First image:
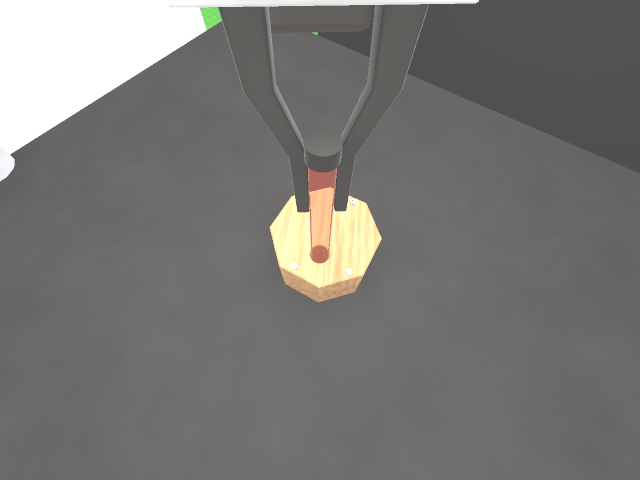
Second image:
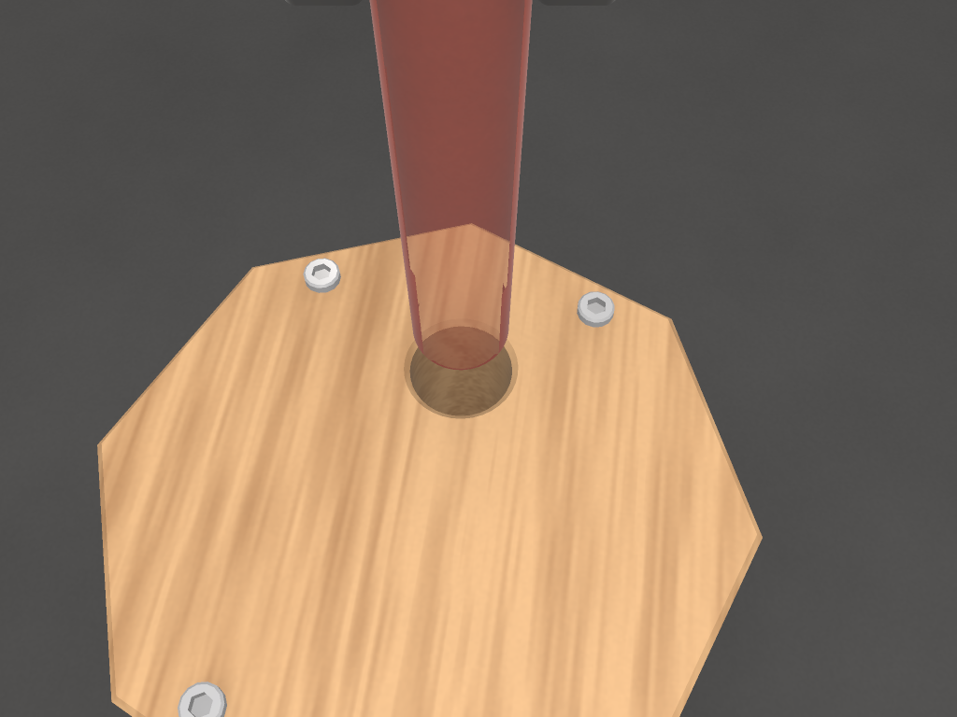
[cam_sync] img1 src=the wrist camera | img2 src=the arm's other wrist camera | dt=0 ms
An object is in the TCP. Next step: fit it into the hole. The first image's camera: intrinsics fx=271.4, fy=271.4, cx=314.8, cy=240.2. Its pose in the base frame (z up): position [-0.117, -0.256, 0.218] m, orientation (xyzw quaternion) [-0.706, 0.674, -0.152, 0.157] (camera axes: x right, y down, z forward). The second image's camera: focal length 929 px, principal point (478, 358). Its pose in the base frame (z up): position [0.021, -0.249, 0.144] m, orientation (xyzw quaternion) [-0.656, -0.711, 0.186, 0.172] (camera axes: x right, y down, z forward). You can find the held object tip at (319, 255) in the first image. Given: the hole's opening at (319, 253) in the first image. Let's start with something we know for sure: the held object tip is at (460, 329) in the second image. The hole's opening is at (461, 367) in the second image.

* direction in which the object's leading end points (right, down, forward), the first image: [0.00, 0.48, 0.87]

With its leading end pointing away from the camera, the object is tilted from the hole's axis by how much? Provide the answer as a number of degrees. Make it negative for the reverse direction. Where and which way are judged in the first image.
-4

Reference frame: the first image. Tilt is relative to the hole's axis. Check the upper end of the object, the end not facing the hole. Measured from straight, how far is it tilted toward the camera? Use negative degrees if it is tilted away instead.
-4°
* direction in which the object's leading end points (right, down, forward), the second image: [0.00, 0.43, 0.90]
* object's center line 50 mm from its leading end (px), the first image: (321, 216)
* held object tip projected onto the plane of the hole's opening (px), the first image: (319, 257)
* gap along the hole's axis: 4.9 mm

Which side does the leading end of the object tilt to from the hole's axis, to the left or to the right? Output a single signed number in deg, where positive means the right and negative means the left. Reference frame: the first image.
0
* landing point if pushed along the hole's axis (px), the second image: (461, 348)
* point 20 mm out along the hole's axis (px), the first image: (320, 242)
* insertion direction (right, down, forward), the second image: [0.00, 0.49, 0.87]

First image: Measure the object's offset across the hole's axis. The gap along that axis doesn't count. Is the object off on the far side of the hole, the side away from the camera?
No

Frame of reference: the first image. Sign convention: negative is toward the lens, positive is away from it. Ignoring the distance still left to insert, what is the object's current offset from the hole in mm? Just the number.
-3.1
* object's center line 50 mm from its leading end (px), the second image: (453, 63)
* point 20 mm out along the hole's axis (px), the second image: (458, 286)

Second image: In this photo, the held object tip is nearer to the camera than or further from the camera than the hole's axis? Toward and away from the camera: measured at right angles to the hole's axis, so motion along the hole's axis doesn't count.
further

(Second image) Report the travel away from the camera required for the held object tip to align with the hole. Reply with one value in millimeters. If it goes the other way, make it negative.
-3.1
